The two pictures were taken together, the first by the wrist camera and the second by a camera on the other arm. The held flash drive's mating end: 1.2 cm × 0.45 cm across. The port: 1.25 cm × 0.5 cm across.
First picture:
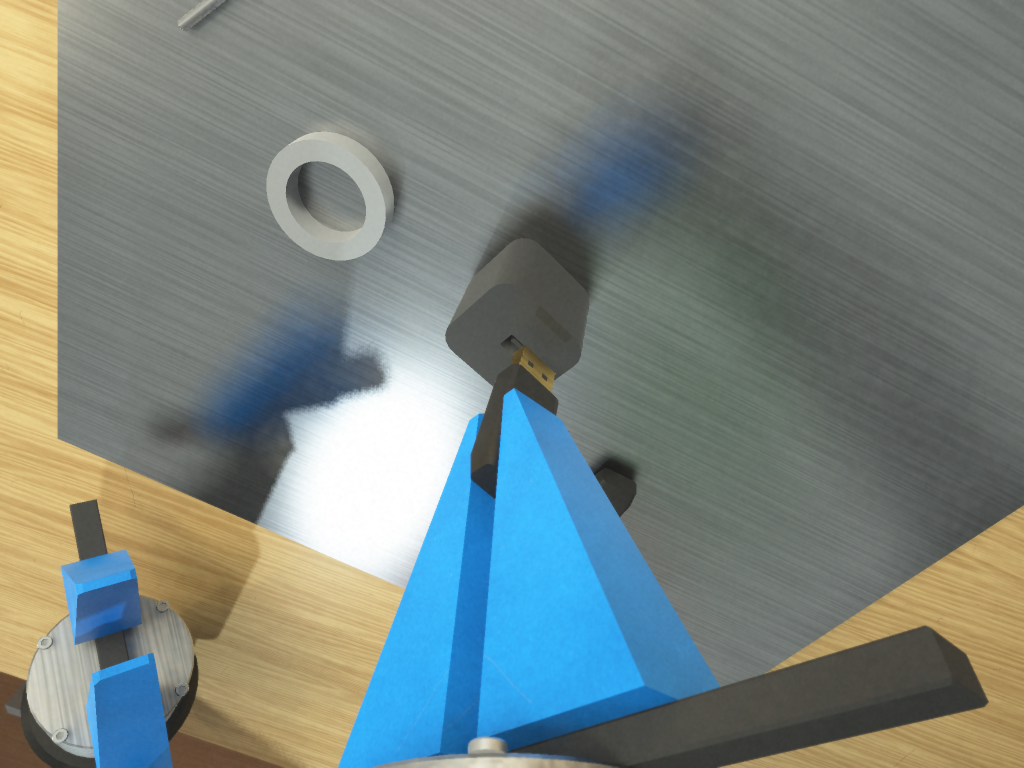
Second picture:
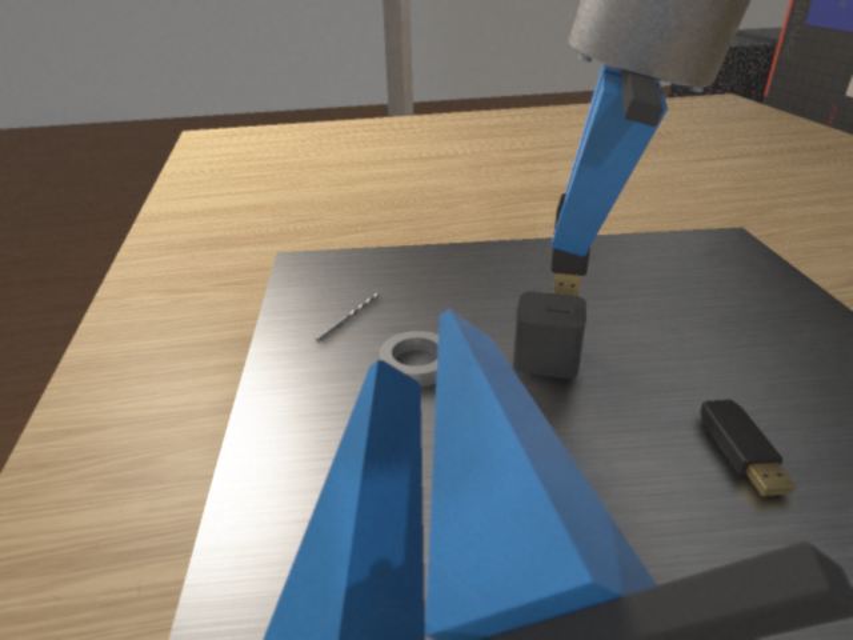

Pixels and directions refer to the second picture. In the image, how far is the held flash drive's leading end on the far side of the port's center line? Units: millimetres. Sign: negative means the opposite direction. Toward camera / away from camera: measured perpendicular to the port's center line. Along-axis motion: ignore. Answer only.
4.6
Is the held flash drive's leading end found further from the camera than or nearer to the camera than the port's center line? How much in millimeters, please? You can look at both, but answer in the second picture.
4.6 mm further
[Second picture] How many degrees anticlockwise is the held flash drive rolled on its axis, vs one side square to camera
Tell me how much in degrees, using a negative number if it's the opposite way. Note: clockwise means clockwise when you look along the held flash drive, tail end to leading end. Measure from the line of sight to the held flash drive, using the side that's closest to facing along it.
0
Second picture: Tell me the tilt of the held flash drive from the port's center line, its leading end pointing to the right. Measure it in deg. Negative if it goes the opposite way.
0
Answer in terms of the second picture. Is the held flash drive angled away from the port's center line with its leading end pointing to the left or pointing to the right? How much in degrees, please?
0°
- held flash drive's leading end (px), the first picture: (534, 363)
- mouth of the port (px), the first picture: (521, 353)
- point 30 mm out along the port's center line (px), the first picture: (501, 420)
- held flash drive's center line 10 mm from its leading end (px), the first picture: (529, 384)
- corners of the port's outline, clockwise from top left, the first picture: (499, 344), (511, 334), (543, 363), (531, 372)
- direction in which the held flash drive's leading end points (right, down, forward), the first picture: [0.17, -0.58, 0.80]
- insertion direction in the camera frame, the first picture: [0.18, -0.59, 0.79]
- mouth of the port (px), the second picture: (559, 309)
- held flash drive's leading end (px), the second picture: (566, 293)
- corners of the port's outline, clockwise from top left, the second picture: (546, 305), (573, 308), (572, 313), (546, 310)
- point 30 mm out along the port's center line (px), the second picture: (566, 252)
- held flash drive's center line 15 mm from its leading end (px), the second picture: (569, 265)
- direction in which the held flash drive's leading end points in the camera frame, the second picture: [0.02, 0.85, 0.53]
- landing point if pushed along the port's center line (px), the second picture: (564, 305)
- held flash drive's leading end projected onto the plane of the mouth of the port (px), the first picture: (538, 349)
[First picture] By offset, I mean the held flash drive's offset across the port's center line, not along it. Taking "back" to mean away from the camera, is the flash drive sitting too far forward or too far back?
too far forward
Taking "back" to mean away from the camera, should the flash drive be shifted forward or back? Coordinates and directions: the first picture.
back
